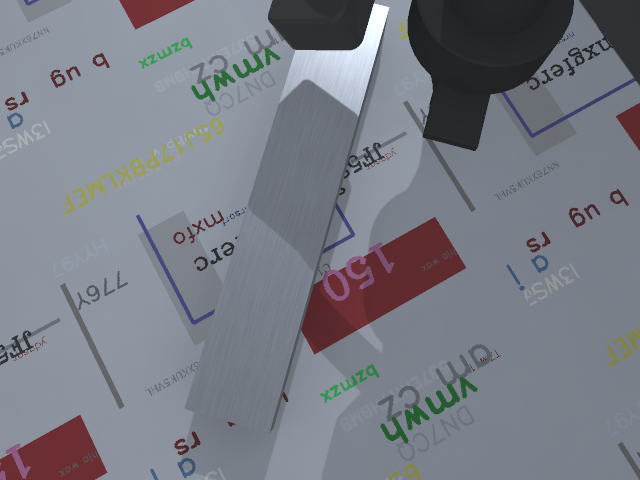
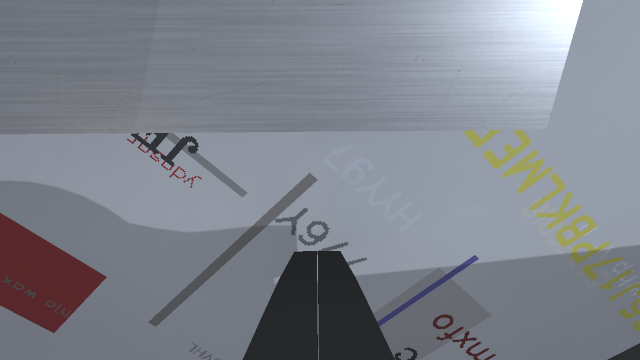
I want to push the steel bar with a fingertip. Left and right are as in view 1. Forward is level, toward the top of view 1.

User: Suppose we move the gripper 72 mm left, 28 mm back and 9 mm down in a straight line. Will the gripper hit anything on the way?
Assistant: Yes.
